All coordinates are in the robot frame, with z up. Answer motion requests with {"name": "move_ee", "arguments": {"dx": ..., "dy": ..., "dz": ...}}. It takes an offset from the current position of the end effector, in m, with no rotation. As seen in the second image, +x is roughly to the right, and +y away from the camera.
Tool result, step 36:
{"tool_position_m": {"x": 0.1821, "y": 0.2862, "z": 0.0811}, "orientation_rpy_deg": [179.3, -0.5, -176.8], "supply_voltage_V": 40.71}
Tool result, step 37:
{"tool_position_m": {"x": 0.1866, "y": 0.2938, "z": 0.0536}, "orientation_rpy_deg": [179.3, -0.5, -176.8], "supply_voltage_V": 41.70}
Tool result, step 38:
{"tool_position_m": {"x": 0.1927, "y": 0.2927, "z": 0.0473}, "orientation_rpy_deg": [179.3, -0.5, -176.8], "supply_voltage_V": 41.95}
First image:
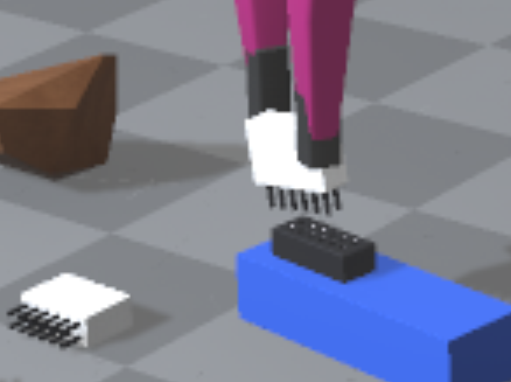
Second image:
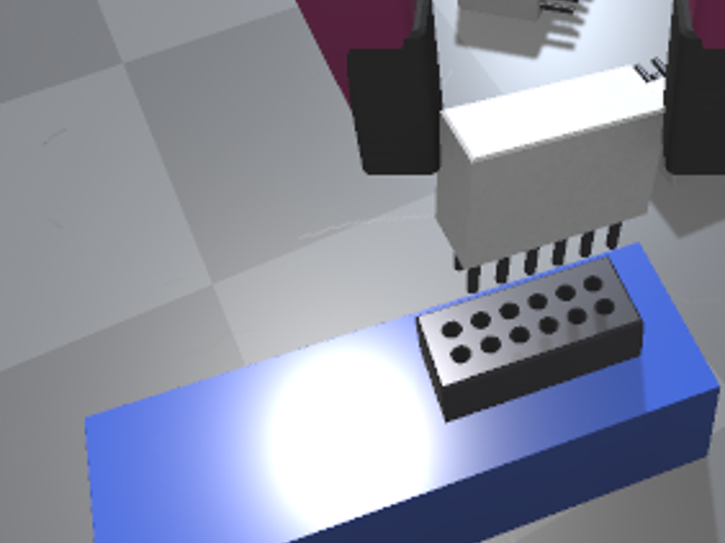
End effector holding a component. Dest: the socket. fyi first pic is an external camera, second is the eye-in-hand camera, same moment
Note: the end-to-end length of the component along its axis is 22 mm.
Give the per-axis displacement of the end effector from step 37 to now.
{"x": 0.0061, "y": -0.0011, "z": -0.0063}
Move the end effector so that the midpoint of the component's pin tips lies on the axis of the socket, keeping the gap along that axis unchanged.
{"name": "move_ee", "arguments": {"dx": -0.0008, "dy": -0.0037, "dz": 0.0000}}
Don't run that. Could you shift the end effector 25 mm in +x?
{"name": "move_ee", "arguments": {"dx": 0.0250, "dy": 0.0000, "dz": 0.0000}}
